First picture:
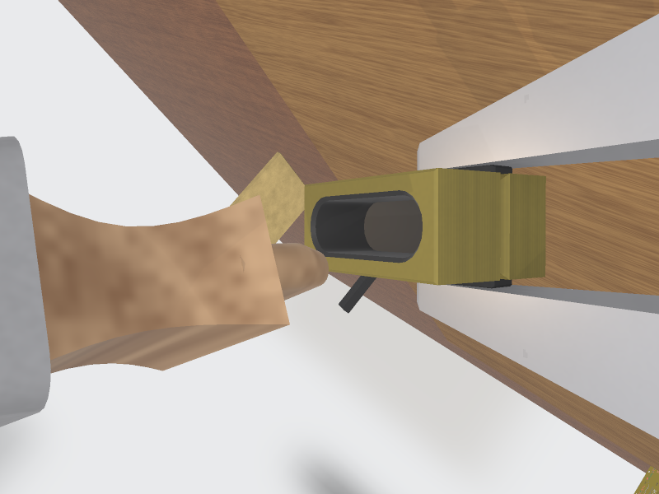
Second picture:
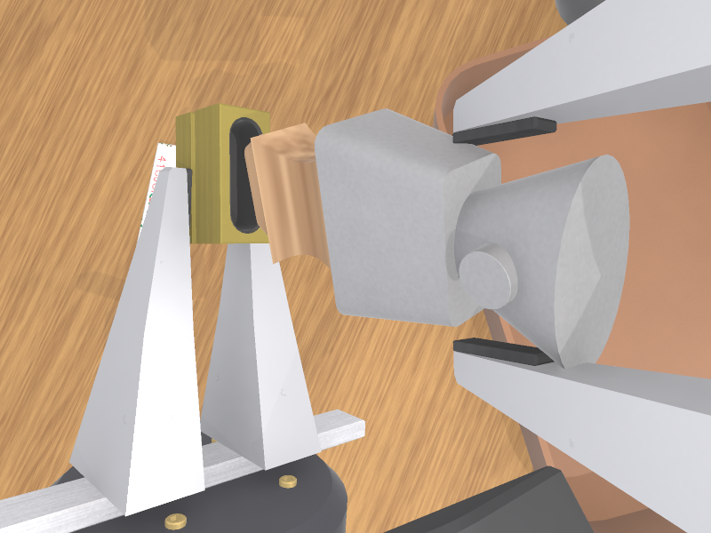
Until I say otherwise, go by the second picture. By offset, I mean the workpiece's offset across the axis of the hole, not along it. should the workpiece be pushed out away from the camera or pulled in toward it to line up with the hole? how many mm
pushed out away from the camera, 8.4 mm
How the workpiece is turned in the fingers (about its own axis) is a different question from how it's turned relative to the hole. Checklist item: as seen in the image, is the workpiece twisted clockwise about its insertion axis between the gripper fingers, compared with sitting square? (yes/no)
No
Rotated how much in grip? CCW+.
+20°
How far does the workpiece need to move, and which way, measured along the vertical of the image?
2.9 mm toward the top
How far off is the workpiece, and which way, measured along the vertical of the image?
2.9 mm toward the bottom
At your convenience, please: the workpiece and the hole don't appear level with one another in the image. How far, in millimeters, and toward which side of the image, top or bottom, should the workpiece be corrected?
Toward the top, 2.9 mm
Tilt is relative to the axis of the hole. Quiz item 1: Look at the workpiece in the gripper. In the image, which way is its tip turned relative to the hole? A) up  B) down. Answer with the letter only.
A
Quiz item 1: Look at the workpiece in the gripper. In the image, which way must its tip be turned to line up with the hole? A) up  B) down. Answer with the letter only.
B
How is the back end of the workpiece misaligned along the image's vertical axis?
Tilted down
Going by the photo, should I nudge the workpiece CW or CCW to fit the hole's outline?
Nudge it 20° CW.
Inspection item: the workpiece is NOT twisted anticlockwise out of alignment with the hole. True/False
False
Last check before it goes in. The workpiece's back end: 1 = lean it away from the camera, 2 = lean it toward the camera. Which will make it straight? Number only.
1
